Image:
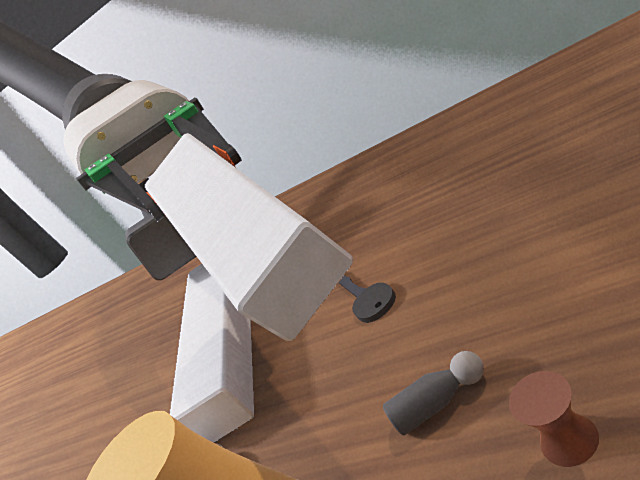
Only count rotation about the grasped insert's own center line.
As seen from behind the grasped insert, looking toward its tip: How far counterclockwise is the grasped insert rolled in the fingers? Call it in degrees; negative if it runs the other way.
-19
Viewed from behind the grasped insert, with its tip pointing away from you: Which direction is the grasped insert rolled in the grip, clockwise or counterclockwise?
clockwise
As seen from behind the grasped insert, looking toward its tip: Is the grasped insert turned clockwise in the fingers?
yes
